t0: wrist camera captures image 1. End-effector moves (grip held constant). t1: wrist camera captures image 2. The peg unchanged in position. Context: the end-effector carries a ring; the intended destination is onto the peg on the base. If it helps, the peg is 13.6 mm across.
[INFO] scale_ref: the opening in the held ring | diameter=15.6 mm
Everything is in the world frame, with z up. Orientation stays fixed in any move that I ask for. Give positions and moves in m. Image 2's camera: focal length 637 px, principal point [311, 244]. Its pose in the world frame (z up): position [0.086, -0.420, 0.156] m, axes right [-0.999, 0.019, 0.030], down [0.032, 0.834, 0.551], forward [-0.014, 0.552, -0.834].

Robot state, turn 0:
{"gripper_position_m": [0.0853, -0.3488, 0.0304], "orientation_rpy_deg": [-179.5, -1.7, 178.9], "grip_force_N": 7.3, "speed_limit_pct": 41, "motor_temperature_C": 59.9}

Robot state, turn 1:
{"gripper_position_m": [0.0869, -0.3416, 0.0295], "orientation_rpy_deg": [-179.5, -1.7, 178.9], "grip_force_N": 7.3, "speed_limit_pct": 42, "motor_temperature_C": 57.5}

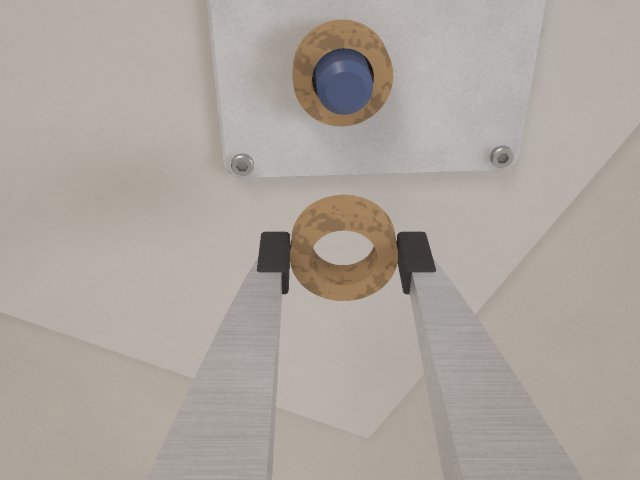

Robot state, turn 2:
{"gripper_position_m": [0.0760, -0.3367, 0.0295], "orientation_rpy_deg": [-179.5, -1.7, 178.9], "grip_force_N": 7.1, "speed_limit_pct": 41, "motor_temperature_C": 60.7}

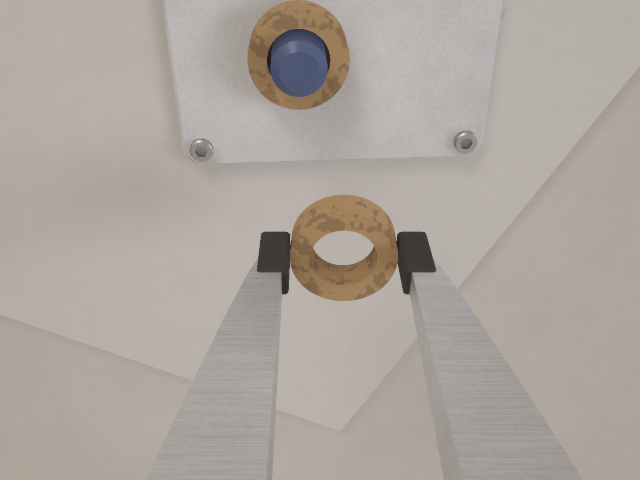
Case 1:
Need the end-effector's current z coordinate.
0.0295
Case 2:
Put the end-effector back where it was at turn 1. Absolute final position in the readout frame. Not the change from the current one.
[0.0869, -0.3416, 0.0295]
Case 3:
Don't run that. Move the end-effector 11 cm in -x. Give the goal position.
[-0.0340, -0.3367, 0.0295]
